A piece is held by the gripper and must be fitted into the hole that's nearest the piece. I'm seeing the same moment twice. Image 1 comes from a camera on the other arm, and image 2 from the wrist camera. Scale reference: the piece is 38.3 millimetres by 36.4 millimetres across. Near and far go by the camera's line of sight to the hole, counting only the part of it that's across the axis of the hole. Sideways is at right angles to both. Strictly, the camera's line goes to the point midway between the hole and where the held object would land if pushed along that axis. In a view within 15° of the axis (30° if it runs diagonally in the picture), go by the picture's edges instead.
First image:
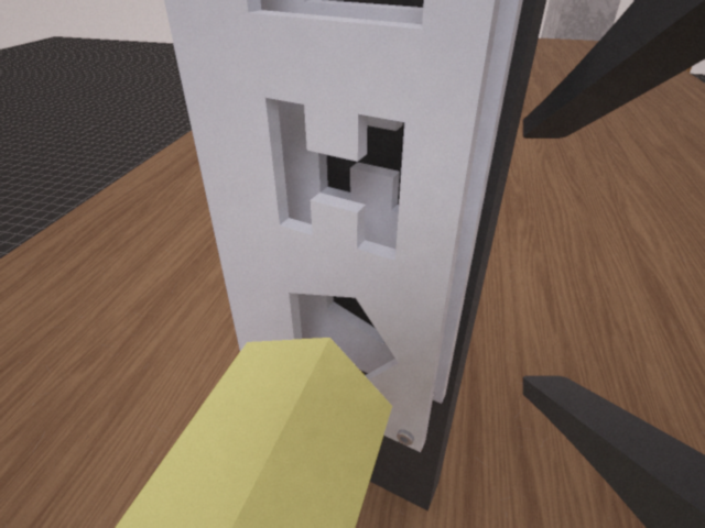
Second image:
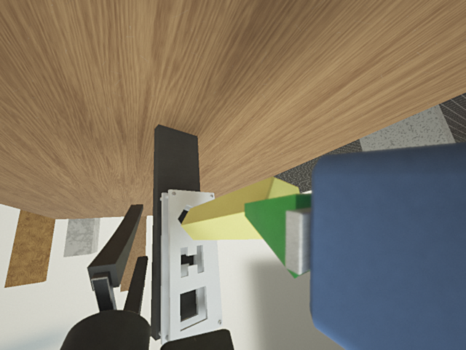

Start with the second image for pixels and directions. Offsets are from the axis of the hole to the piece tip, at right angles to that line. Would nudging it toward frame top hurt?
No
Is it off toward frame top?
No
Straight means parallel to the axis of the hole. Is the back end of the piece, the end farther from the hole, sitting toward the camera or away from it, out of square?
Toward the camera
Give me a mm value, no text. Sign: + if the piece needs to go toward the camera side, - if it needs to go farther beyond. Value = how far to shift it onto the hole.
-8
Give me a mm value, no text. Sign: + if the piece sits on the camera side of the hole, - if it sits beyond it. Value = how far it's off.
8
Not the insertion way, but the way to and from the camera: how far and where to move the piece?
8 mm farther from the camera
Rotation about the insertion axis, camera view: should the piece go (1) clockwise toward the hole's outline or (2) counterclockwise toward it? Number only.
1
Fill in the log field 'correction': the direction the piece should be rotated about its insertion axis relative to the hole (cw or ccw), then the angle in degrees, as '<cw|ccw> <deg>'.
cw 4
